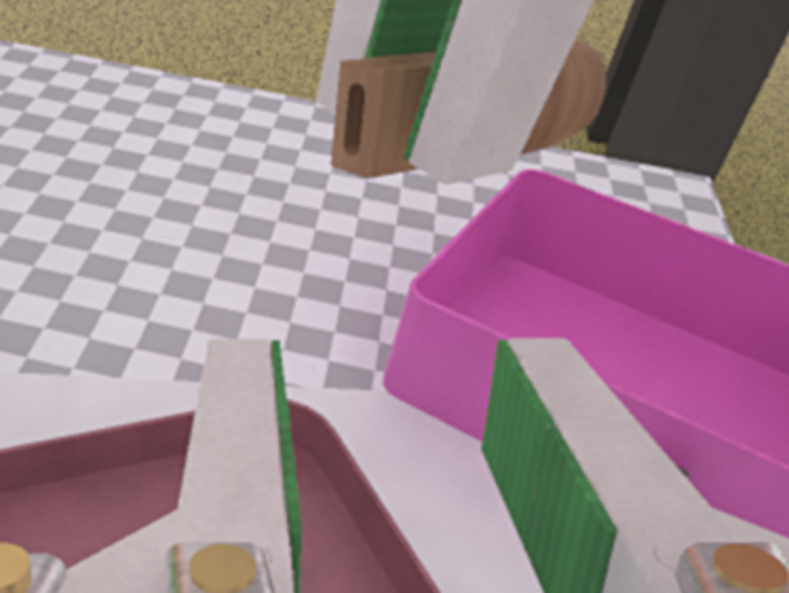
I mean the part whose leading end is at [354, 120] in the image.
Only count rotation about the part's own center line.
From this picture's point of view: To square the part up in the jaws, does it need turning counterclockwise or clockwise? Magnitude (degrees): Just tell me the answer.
Clockwise, 14°

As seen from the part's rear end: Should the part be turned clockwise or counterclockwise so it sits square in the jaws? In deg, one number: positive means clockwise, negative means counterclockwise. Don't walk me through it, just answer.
-14
